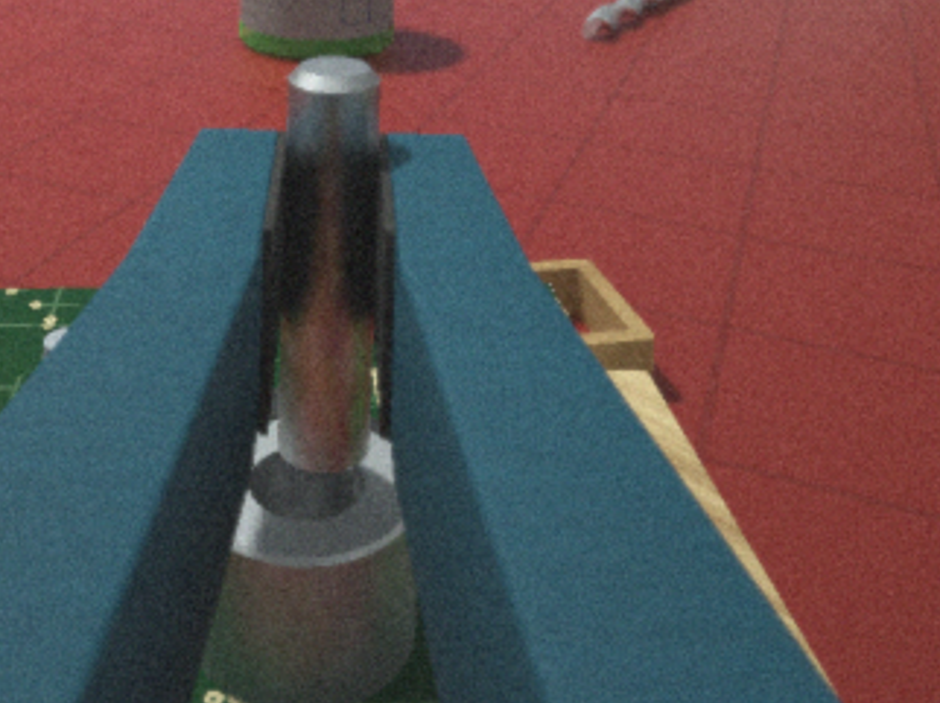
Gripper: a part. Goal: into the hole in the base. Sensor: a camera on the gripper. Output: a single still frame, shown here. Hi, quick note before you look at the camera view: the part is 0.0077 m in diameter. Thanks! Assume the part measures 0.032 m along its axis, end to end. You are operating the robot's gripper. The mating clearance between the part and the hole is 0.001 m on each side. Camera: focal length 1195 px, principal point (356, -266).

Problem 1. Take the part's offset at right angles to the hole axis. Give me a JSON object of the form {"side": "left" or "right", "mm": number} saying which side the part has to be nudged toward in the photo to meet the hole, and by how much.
{"side": "left", "mm": 1.3}
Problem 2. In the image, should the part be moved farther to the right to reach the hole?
No
